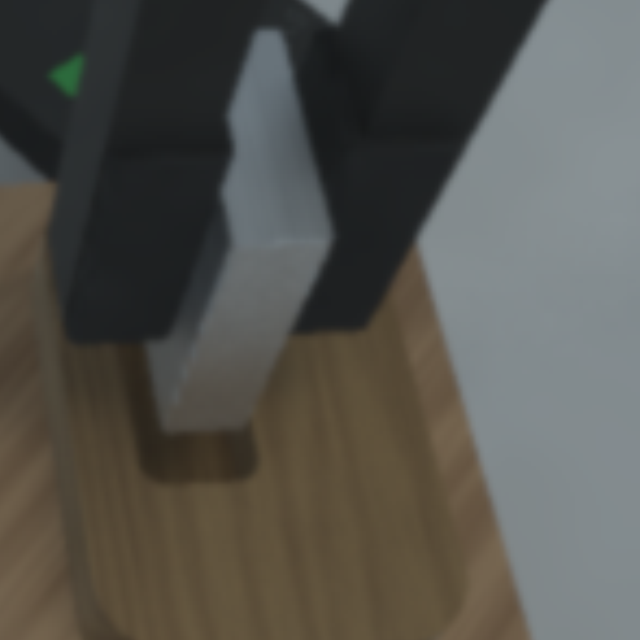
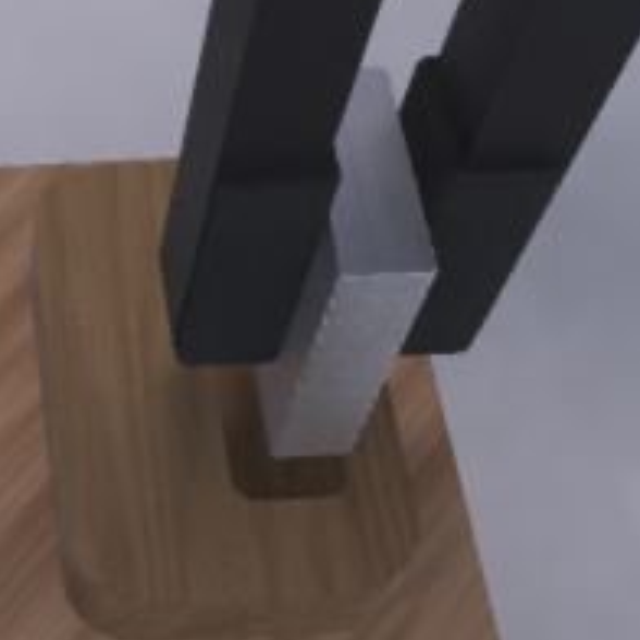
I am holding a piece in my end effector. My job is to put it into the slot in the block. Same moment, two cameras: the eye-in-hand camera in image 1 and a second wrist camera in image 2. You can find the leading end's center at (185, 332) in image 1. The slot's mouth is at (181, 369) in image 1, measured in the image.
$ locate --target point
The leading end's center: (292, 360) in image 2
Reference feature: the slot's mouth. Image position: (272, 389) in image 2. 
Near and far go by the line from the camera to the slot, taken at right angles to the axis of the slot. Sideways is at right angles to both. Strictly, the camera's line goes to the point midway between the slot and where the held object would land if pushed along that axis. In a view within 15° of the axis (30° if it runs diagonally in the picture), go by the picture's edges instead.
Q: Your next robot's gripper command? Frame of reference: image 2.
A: It's lined up and straight, so slide it straight in.

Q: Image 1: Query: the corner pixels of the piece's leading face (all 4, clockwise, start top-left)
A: (127, 242), (206, 238), (247, 429), (162, 433)

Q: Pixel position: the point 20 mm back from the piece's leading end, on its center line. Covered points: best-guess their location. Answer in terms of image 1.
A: (228, 213)

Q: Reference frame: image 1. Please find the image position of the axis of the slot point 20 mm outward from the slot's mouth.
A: (223, 258)

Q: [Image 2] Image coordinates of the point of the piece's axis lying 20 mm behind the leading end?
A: (335, 244)

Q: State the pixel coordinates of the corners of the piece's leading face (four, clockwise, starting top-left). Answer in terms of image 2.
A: (236, 272), (313, 268), (352, 454), (270, 458)

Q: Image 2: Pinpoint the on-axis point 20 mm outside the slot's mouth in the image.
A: (311, 281)

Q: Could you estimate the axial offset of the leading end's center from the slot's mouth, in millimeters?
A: 6.5 mm

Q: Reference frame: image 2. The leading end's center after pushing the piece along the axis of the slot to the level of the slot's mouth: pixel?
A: (280, 392)

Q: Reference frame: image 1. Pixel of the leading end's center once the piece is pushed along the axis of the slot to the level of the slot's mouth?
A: (172, 366)
